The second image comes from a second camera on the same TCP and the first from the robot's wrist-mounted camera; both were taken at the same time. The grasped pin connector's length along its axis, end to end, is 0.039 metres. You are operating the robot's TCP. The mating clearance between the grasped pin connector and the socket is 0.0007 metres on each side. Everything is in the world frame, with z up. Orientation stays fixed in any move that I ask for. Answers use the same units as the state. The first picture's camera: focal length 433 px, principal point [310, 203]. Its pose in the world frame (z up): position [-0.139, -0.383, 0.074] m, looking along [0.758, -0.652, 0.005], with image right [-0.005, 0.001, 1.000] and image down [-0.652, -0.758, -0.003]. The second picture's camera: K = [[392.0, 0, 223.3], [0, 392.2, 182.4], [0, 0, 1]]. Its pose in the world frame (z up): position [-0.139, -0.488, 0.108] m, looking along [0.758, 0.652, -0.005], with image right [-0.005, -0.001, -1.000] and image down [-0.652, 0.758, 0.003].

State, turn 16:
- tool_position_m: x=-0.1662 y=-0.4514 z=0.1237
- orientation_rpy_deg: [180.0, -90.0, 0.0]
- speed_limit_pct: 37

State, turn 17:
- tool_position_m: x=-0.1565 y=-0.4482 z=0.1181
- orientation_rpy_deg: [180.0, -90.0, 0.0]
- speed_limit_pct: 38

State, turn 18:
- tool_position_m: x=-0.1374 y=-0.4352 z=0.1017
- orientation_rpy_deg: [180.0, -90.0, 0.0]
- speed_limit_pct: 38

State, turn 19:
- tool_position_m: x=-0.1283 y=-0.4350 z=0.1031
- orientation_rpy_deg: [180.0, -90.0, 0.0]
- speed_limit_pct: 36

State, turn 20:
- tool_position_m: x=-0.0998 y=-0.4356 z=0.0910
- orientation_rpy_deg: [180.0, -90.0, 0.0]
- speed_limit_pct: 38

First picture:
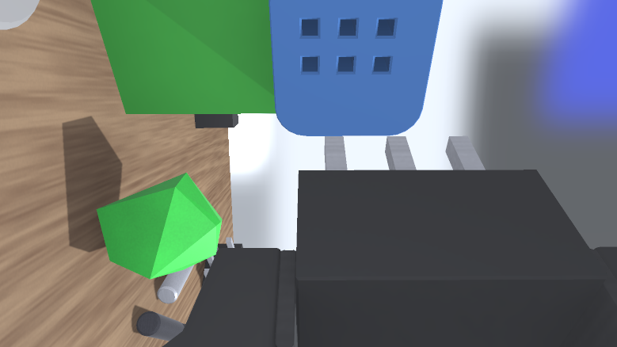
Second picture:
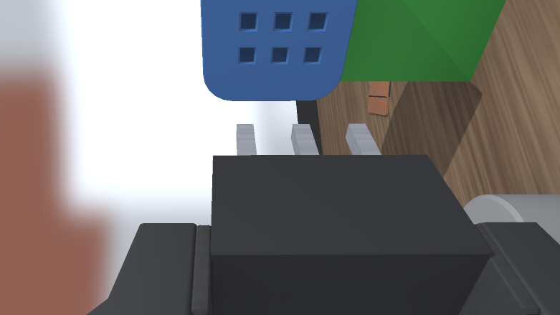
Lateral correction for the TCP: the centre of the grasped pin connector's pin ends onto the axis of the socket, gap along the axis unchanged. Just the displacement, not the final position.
x=0.0000 y=-0.0006 z=-0.0044
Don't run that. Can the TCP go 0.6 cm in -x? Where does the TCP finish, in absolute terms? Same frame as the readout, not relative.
x=-0.1058 y=-0.4356 z=0.0910
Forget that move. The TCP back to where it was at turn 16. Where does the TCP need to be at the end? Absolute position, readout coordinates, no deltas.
x=-0.1662 y=-0.4514 z=0.1237
